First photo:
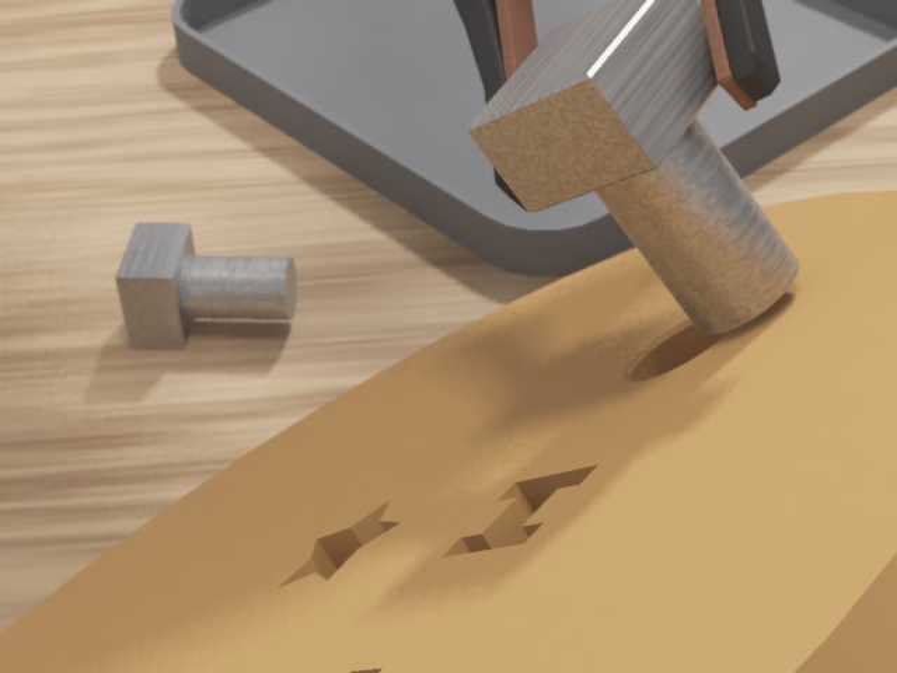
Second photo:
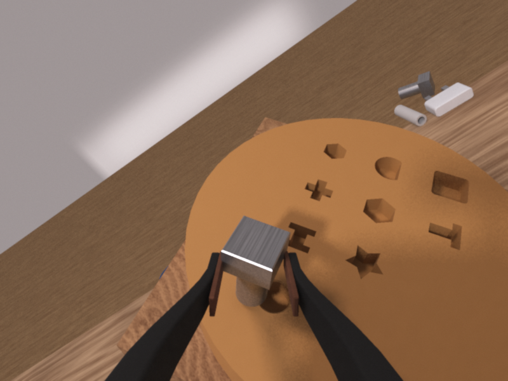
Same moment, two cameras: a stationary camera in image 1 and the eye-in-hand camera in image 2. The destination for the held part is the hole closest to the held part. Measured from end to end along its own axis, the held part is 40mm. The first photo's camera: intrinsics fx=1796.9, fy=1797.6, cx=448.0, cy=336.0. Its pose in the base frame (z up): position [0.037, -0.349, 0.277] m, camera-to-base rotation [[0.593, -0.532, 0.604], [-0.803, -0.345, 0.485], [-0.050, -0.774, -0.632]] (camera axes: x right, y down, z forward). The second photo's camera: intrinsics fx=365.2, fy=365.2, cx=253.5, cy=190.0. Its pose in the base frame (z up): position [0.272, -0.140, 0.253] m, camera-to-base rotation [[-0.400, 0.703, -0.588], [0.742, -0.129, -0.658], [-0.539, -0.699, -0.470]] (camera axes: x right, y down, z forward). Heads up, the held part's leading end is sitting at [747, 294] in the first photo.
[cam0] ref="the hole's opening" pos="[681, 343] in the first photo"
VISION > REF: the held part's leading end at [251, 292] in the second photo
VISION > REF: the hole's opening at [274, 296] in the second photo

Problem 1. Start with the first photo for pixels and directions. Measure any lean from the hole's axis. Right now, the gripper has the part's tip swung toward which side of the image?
Right

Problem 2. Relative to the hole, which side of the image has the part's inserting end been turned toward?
Right

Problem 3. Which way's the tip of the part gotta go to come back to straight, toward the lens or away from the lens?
Toward

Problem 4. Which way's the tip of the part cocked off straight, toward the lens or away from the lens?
Away

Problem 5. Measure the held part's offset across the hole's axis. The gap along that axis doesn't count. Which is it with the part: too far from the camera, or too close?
Too close to the camera, 4.7 mm.

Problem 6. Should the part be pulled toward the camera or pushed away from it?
pushed
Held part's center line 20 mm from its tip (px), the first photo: [659, 174]
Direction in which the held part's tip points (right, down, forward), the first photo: [0.60, 0.74, 0.31]
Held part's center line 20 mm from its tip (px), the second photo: [254, 268]
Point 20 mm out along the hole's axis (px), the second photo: [277, 278]
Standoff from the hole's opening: 2.5 mm
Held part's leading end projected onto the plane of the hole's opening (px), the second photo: [251, 294]
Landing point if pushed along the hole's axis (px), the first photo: [756, 310]

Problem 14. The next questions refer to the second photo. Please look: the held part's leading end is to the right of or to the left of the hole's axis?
Left

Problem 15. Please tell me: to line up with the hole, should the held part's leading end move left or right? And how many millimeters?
11.4 mm right
